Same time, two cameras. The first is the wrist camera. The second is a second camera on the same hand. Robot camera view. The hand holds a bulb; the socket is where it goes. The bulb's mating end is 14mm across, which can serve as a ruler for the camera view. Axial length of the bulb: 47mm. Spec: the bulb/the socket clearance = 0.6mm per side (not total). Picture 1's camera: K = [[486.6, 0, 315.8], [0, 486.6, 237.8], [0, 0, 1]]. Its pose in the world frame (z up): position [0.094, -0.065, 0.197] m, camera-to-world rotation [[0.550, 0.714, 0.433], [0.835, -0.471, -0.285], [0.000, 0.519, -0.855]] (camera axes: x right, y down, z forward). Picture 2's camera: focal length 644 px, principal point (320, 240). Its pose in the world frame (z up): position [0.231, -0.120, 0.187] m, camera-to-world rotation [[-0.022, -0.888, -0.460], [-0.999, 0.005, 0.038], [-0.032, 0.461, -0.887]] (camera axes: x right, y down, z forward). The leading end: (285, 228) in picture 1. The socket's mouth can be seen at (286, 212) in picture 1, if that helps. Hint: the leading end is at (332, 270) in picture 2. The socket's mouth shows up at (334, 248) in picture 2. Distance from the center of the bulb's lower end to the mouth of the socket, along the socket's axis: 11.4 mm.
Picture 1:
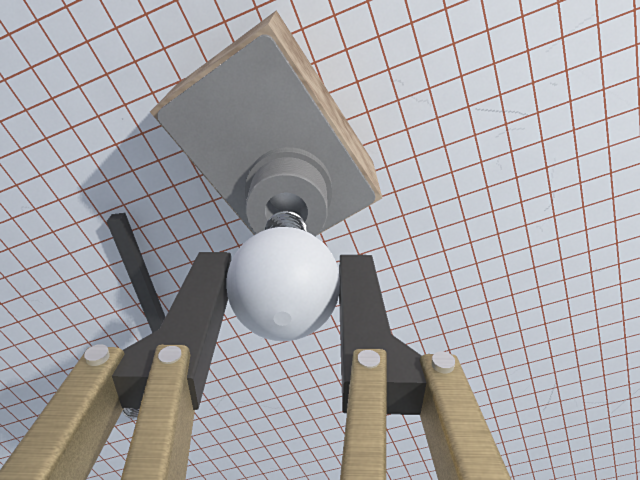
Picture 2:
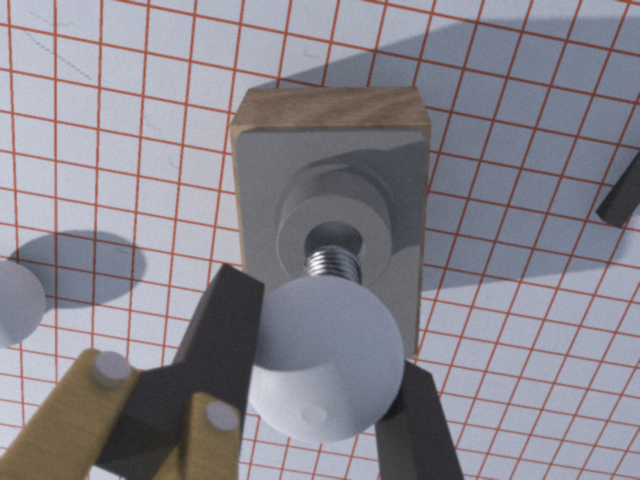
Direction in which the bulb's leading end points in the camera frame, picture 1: [-0.04, -0.48, 0.88]
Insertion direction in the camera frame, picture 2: [0.03, -0.46, 0.89]

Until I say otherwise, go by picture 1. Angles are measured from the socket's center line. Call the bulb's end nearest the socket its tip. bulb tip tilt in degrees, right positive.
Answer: -1.8

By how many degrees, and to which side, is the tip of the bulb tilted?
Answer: 1.8° to the left
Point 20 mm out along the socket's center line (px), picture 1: (283, 242)

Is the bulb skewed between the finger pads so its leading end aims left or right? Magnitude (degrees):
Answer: Left, 3.3°
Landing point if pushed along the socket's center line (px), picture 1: (287, 212)
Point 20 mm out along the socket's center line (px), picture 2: (333, 291)

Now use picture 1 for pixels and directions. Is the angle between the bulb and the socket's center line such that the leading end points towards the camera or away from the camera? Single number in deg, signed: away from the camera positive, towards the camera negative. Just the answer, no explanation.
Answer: 2.6

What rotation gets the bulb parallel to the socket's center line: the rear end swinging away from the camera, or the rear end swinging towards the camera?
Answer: Away
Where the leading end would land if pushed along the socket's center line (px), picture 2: (333, 247)
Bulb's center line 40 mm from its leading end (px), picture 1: (283, 301)

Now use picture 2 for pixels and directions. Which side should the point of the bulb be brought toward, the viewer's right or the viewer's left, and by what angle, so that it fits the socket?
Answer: The viewer's left, 3.0°

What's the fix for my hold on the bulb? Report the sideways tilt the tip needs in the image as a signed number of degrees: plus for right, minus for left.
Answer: -3.0°
